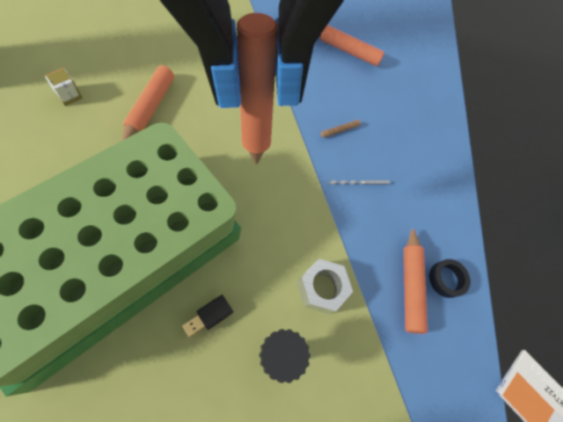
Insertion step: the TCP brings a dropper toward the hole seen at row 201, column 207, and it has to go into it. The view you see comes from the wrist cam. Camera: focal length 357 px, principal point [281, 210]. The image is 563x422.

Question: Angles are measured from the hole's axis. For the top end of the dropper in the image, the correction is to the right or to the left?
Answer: right

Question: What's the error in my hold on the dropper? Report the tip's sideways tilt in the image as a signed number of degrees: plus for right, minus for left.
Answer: 6°

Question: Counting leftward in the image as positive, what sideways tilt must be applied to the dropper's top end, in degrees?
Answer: -6°

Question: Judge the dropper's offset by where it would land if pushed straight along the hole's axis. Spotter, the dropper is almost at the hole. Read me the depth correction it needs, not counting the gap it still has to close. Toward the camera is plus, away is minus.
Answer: +13.7 mm

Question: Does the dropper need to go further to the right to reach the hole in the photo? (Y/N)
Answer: N

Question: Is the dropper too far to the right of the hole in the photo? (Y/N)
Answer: Y

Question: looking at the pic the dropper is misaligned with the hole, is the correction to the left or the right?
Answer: to the left

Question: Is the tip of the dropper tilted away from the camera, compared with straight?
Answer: No
